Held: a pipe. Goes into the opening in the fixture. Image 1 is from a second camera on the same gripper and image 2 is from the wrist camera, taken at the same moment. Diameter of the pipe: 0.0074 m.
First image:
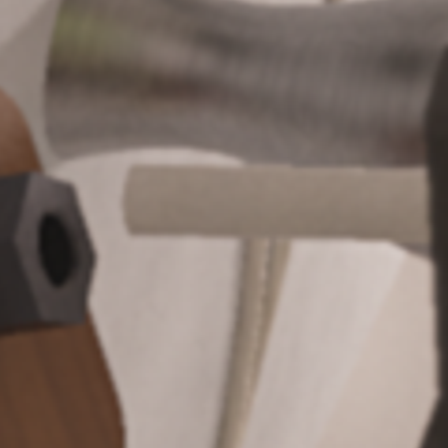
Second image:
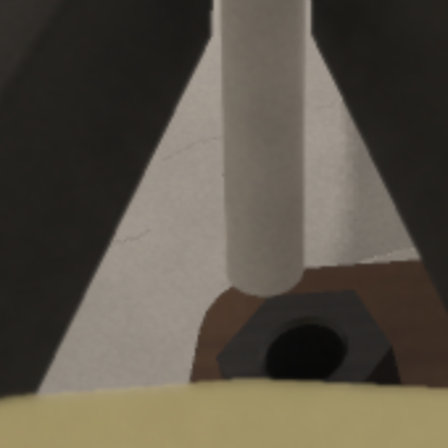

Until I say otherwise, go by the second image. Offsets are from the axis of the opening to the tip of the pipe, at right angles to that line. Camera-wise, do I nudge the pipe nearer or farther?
nearer

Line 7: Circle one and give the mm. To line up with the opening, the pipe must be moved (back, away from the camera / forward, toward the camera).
Forward, toward the camera, 4 mm

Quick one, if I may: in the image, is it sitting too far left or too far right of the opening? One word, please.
left

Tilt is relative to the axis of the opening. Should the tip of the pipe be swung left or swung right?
It should be swung right.
